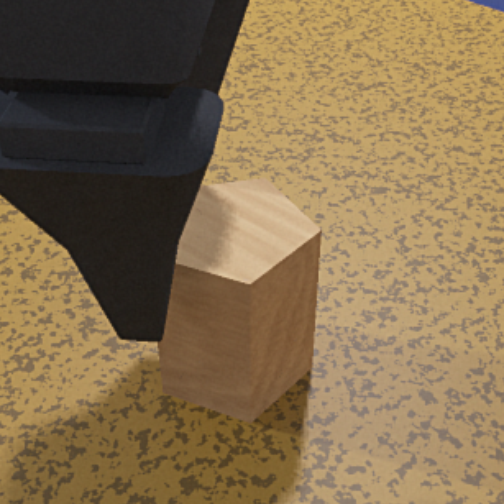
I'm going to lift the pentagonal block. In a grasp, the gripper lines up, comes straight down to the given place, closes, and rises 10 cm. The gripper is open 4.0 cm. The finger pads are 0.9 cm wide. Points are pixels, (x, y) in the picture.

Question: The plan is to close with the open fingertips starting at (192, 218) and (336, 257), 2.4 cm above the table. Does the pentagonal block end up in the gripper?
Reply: No
